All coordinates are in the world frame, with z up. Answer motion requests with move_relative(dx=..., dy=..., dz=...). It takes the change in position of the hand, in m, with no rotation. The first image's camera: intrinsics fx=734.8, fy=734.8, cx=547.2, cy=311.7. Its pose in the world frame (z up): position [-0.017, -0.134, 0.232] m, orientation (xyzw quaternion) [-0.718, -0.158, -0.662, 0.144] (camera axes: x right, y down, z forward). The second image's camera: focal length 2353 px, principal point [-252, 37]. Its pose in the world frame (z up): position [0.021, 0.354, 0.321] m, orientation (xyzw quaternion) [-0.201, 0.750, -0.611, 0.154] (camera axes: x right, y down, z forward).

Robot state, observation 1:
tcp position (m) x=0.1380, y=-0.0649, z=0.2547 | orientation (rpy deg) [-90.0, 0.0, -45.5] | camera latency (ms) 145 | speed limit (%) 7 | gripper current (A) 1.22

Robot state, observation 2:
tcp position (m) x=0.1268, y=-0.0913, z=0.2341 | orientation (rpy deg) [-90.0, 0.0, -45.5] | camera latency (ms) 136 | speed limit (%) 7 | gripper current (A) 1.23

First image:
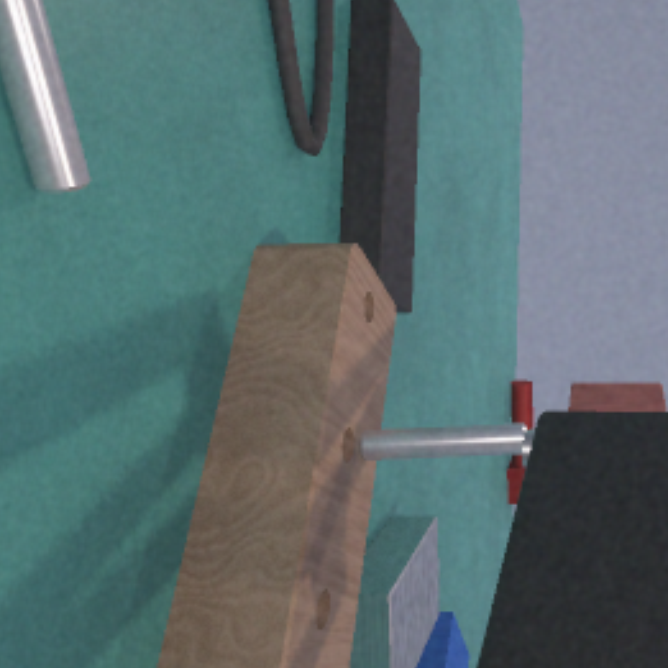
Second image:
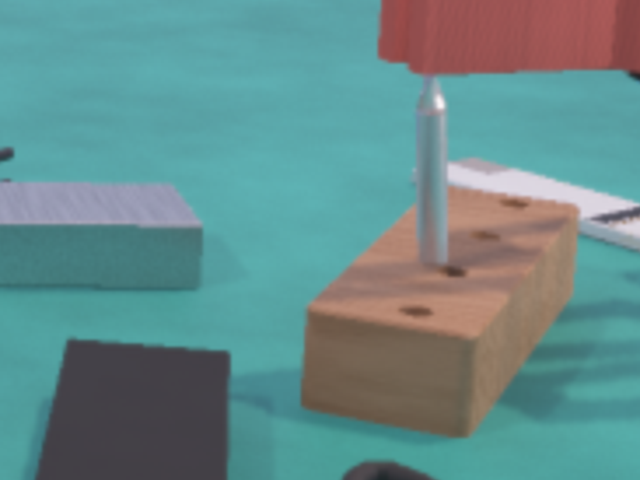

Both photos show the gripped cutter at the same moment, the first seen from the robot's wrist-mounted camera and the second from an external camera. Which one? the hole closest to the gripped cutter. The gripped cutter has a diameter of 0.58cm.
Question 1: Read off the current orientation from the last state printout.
[-90.0, 0.0, -45.5]
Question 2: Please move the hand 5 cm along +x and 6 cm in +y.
move_relative(dx=0.0500, dy=0.0600, dz=0.0000)
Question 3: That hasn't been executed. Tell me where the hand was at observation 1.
x=0.1380, y=-0.0649, z=0.2547
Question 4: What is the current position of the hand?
x=0.1268, y=-0.0913, z=0.2341
